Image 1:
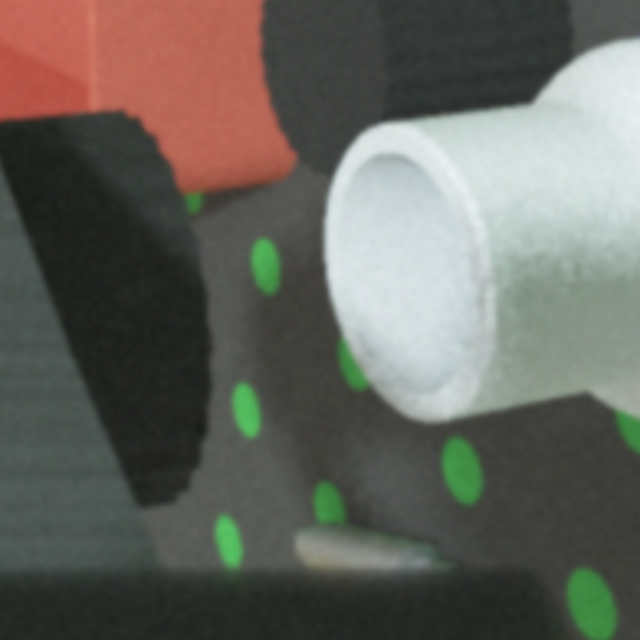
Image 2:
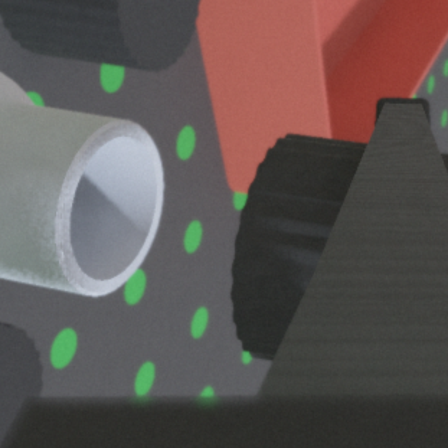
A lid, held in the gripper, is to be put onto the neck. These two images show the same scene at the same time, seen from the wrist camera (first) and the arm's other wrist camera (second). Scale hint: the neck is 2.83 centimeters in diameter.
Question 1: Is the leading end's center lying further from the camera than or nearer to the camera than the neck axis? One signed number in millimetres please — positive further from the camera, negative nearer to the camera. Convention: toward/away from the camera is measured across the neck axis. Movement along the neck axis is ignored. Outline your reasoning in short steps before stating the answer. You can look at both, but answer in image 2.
Image 2: leading end at [278, 245], neck at [116, 208]
Image 1: leading end at [133, 306], neck at [400, 273]
Let g be the gap along the axis, d the offset away from image 2's camera, and s the offset downward in image 2
s ≈ 1.1 mm
In image 2 it looks 24.0 mm out along the axis: 0.85 g + 0.53 d = 24.0
In image 1 it looks -1.1 mm across the axis (down is positive): -0.92 d - 0.4 s = -1.1
Solving: g = 27.8 mm, d = 0.7 mm
Final answer: +0.7

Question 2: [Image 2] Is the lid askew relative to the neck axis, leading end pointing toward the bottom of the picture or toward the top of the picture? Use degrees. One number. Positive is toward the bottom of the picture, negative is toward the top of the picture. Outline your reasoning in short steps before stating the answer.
Leading end at [278, 245]
10 mm back along its center line: [340, 254]
If it were straight, that would be at [339, 256]
The difference has a component of 2.2 px toward the top of the picture
At about 6.59 px/mm, that's 2.2 / 6.59 = 0.3 mm
Its tail end leans asin(0.3 / 10) = 2° that way, so its leading end points toward the bottom of the picture
Final answer: +2

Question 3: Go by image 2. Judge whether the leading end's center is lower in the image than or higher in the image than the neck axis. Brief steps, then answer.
Leading end at [278, 245], neck at [116, 208]
Gap along the axis ≈ 27.7 mm
Pushed straight on, it lands at [117, 215]
Its miss has a component of 6.7 px toward the bottom of the picture
Scale that way ≈ 6.31 px/mm
Offset = 6.7 / 6.31 = 1.1 mm
Final answer: lower

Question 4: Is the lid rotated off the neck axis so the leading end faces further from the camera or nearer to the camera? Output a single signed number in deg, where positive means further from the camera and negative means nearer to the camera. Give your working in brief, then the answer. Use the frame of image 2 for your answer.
Leading end at [278, 245]
10 mm back along its center line: [340, 254]
If it were straight, that would be at [339, 256]
The difference has a component of 1.2 px further from the camera
At about 2.17 px/mm, that's 1.2 / 2.17 = 0.6 mm
Its tail end leans asin(0.6 / 10) = 3° that way, so its leading end points nearer to the camera
Final answer: -3
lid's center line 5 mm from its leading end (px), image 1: [79, 313]
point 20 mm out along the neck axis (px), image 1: [210, 305]
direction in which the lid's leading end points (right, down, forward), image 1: [0.94, -0.10, 0.32]
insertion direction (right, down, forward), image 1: [0.92, -0.13, 0.37]
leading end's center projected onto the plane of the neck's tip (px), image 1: [402, 261]

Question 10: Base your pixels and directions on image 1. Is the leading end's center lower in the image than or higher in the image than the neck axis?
higher

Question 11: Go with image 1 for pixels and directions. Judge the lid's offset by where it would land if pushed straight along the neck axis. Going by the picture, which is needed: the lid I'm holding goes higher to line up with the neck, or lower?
lower

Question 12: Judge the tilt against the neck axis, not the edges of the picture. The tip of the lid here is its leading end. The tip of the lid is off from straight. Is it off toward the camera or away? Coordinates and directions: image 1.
toward

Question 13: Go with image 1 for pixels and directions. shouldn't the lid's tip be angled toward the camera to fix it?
no
